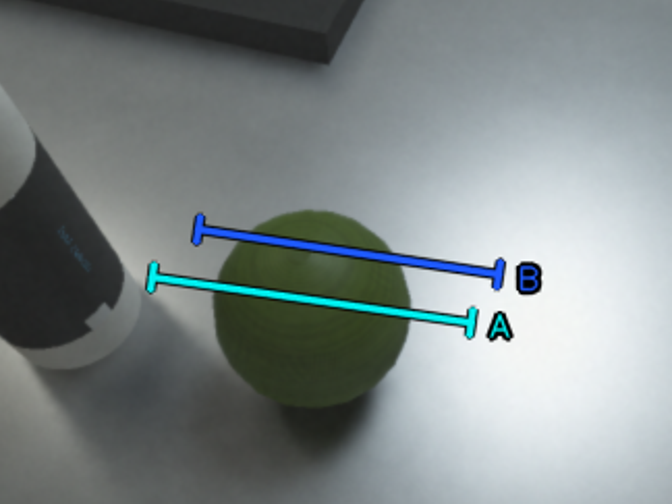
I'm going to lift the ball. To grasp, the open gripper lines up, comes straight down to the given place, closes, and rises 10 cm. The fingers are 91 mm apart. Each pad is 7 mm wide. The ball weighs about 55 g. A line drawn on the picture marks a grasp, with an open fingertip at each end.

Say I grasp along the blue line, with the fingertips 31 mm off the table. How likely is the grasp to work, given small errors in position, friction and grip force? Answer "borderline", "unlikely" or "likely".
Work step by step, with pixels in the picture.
Open fingertips: [198, 229] and [498, 274]
Way in: clear.
The fingers overlap it by 20 mm from their tips.
They meet a corner or a slope.
That's too steep for friction to hold.
Answer: unlikely
